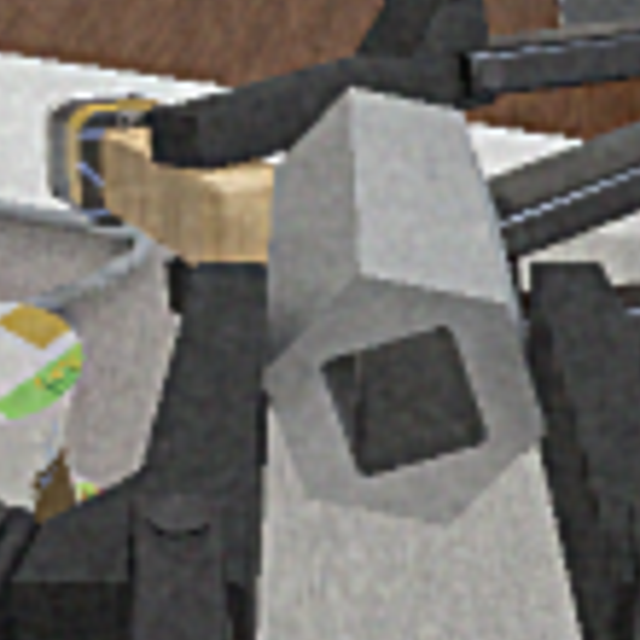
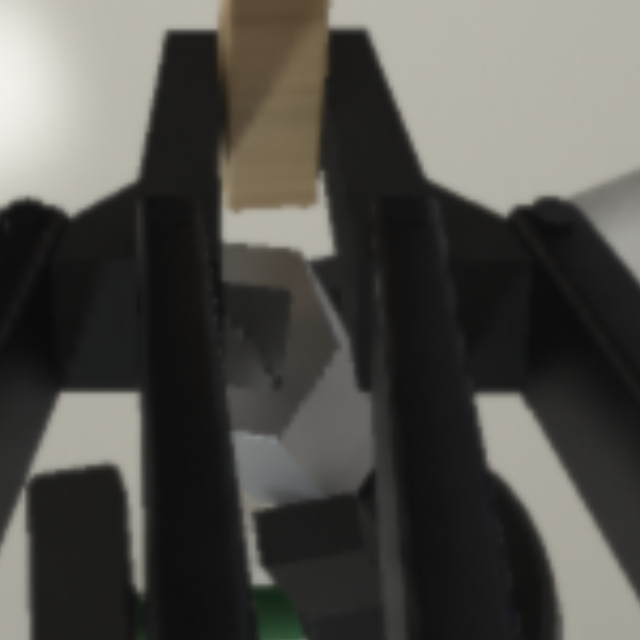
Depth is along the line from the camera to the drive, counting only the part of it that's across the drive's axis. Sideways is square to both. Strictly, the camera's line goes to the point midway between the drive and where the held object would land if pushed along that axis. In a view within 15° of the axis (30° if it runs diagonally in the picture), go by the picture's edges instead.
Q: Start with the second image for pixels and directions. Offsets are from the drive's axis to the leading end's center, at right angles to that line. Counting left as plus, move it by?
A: -2.9 mm

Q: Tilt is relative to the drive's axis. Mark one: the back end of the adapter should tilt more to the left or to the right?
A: left

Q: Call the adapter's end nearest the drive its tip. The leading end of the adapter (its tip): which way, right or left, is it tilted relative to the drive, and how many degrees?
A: Left, 13°

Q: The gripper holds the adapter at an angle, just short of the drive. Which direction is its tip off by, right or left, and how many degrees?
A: Left, 13 degrees

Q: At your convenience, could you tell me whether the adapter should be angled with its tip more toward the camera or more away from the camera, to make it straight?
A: Away

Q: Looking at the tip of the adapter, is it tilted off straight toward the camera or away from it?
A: Toward

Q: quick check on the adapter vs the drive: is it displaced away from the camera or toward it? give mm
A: toward the camera, 13.5 mm

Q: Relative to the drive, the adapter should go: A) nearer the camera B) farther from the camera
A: B

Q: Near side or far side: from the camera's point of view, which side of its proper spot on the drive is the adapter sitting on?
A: Near side
